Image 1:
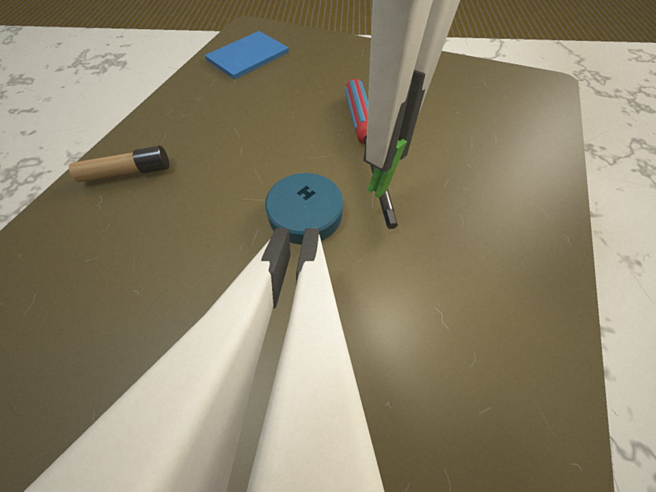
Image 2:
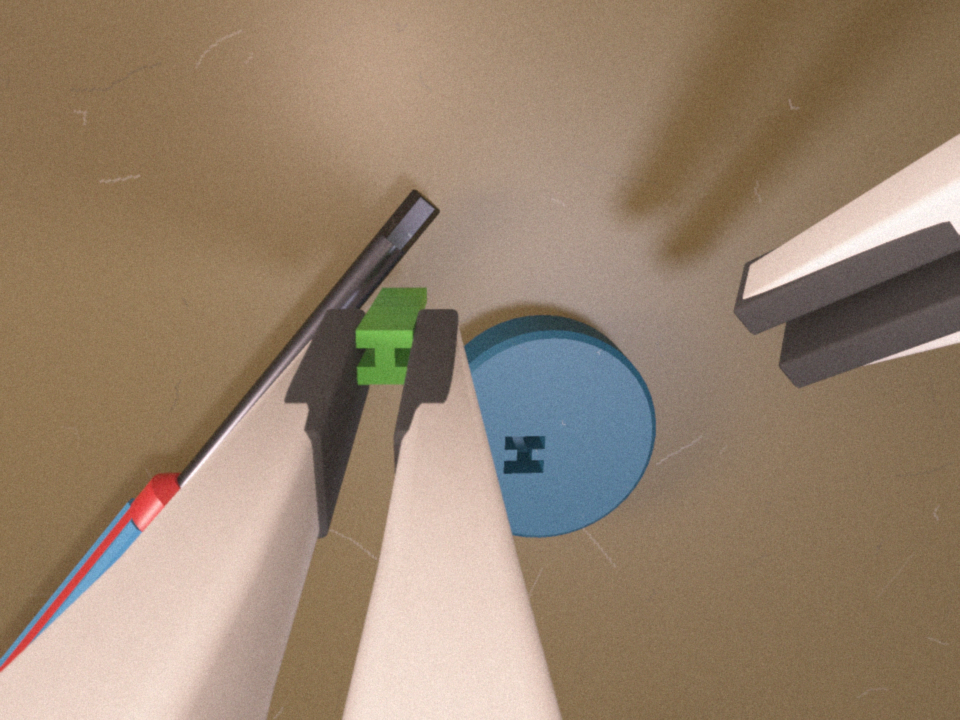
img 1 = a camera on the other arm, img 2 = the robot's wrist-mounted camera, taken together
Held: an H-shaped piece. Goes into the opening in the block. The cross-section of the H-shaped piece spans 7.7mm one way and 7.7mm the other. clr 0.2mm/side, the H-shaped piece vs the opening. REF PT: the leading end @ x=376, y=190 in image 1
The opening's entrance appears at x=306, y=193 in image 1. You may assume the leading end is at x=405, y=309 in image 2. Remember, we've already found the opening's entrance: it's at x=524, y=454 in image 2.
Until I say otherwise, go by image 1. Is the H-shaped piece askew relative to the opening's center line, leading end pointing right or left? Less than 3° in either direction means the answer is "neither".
Left
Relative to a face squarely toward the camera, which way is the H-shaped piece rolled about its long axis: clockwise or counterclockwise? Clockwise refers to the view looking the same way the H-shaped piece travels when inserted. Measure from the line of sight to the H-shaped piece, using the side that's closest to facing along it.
Clockwise
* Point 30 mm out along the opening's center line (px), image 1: x=302, y=152
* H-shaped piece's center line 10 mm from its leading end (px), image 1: x=381, y=177
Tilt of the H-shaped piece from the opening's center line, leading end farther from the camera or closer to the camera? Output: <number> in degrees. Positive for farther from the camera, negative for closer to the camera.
-3
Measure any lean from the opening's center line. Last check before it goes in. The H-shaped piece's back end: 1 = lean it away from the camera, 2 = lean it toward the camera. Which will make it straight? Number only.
2
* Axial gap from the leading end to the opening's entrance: 8 mm
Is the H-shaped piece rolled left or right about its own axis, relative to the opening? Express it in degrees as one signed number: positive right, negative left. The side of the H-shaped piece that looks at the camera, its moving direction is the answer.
2
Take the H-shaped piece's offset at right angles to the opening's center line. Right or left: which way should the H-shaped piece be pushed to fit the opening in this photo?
It should be pushed to the left.
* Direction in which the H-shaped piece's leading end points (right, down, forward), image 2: [0.00, -0.26, 0.97]
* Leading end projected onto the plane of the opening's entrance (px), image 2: x=403, y=298
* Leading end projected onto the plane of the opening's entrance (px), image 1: x=375, y=199
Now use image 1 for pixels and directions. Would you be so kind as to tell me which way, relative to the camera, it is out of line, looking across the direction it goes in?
Toward the camera
